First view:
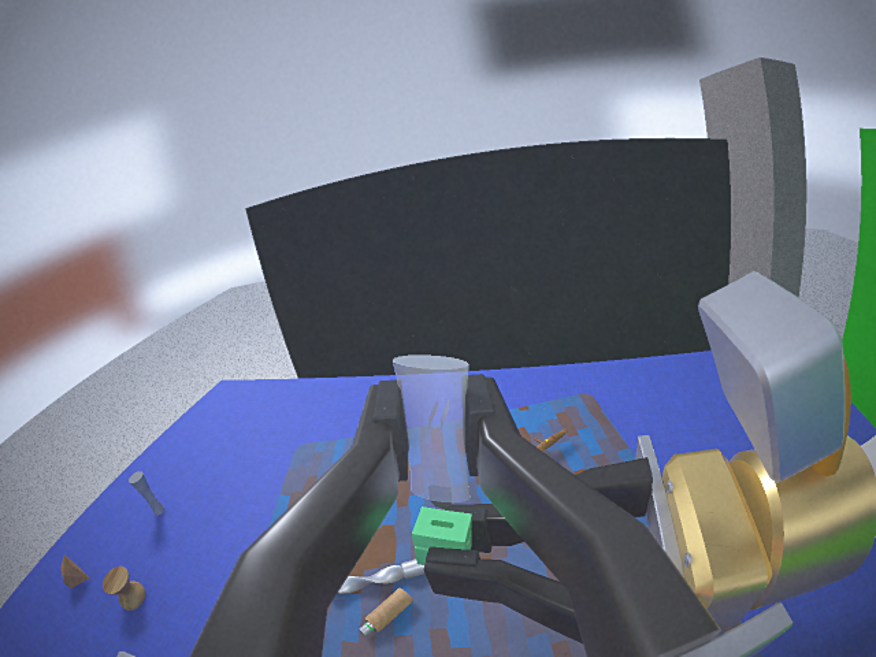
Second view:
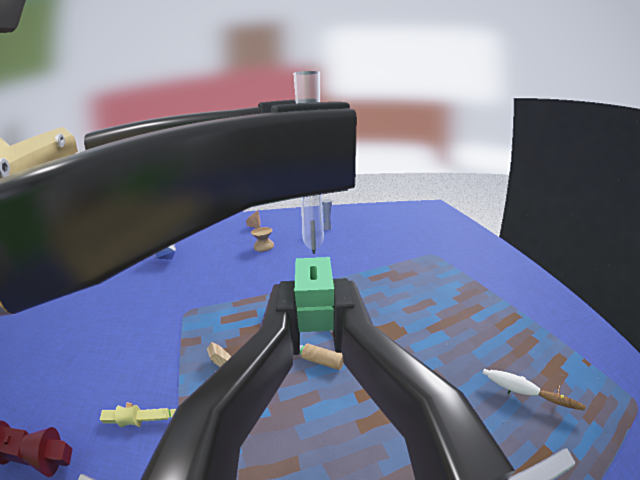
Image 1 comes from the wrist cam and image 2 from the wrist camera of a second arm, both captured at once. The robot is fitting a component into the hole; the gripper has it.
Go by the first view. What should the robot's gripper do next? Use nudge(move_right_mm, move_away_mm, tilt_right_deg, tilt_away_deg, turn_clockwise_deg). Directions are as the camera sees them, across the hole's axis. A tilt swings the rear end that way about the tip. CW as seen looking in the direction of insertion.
nudge(-0.1, -0.4, 0, 0, 0)
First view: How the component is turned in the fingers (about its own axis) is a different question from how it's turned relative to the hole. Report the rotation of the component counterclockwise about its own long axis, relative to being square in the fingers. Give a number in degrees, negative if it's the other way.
-16.7
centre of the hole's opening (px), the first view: [442, 524]
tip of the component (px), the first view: [441, 506]
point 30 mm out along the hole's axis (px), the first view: [438, 468]
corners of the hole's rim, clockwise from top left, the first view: [431, 519], [454, 522], [452, 528], [430, 524]
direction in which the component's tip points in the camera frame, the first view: [0.06, 0.91, 0.40]
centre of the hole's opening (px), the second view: [313, 272]
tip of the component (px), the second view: [313, 250]
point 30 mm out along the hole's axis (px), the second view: [310, 197]
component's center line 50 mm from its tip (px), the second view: [307, 102]
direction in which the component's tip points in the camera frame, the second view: [0.03, 0.86, 0.51]
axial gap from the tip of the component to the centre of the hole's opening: 0.97 cm
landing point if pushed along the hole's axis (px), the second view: [314, 272]
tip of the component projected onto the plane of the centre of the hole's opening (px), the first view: [442, 523]
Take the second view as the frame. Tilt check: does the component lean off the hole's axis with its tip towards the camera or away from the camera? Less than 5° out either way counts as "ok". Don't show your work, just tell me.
ok
